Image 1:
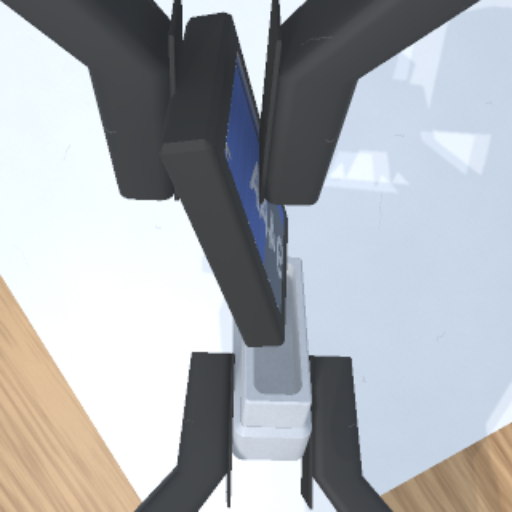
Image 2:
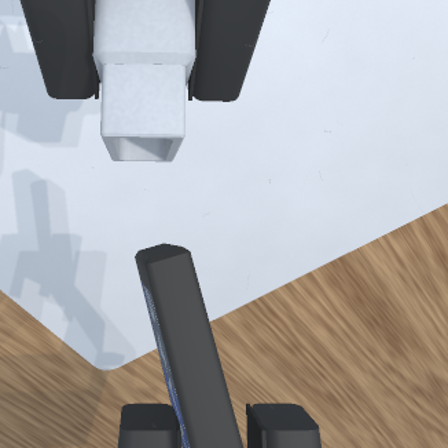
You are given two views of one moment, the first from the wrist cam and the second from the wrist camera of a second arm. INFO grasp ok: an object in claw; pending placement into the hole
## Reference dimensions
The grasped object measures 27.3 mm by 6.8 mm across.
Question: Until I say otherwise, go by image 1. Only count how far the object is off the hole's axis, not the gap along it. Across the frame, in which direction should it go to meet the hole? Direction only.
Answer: right
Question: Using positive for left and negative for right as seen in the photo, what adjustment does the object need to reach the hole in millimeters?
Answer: -2.6 mm
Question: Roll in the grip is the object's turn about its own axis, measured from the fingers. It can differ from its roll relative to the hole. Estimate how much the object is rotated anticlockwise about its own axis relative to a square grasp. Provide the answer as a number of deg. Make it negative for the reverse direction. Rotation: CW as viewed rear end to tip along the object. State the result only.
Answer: -4
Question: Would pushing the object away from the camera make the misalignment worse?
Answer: No
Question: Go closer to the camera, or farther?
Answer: Farther.
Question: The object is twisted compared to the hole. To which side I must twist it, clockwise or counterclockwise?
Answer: Counterclockwise
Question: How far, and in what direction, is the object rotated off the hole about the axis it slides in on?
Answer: 4 degrees clockwise
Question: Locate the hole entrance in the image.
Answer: (275, 323)
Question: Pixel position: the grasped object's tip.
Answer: (268, 279)
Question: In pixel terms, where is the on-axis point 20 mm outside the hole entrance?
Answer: (285, 264)
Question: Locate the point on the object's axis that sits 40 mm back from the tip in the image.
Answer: (212, 116)
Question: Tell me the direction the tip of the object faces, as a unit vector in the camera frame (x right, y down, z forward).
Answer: [0.22, 0.67, 0.71]
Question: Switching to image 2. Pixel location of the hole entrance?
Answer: (142, 151)
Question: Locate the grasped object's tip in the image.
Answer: (157, 248)
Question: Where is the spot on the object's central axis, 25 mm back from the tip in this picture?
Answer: (200, 414)
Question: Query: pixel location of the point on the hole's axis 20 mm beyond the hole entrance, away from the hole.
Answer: (140, 274)
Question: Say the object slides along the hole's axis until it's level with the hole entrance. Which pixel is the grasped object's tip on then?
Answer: (158, 150)
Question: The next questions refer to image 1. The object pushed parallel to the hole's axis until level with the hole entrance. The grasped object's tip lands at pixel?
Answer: (262, 325)
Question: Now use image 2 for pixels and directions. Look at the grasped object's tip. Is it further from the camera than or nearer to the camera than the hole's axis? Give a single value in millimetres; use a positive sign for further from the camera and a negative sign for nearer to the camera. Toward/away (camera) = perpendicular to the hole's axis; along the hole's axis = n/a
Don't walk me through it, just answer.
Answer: -0.6
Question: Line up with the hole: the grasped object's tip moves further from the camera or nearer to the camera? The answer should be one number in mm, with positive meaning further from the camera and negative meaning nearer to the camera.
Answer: 0.6
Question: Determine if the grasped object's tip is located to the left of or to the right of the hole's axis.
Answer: Right
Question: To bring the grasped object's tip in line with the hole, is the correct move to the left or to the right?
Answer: Left
